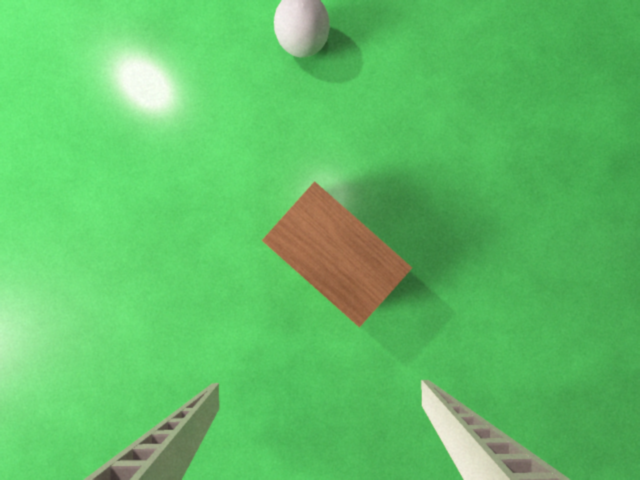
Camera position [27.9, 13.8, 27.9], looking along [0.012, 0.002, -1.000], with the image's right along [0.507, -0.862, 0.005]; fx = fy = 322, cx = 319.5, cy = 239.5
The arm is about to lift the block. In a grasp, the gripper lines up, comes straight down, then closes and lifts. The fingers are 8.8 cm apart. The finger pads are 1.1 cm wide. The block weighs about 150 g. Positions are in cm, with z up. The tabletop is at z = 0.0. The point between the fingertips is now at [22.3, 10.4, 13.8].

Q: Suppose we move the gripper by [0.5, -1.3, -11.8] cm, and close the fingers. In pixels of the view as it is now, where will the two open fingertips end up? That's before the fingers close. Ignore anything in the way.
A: [281, 329] and [391, 327]

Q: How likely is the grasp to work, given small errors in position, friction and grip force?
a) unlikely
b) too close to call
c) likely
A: a

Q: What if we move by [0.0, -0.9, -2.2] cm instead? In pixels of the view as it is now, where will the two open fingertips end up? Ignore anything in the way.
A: [247, 384] and [422, 381]

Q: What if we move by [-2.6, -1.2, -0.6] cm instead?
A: [217, 453] and [412, 449]

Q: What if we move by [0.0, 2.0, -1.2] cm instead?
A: [190, 362] and [377, 359]
